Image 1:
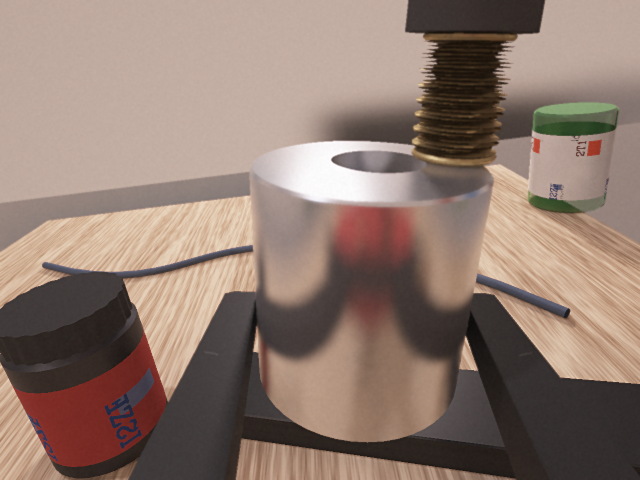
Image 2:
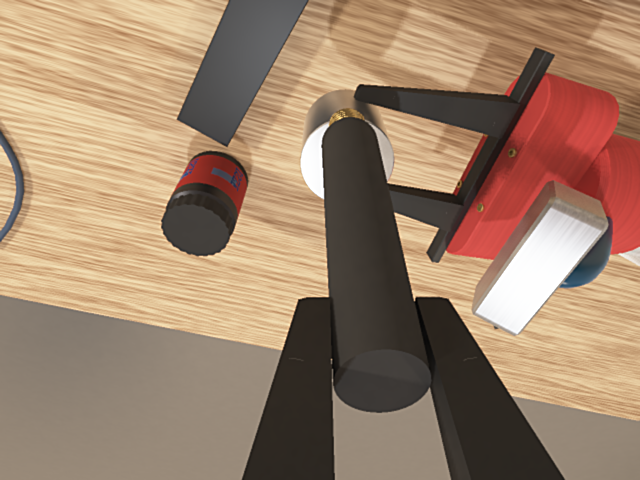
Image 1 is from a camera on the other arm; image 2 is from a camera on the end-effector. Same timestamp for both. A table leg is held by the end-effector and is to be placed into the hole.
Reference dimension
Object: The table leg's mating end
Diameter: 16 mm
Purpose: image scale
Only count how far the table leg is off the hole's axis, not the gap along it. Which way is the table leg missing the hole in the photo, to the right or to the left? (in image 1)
It's missing it to the right.

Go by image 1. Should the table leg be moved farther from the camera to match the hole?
No

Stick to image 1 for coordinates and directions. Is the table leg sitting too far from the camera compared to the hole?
Yes
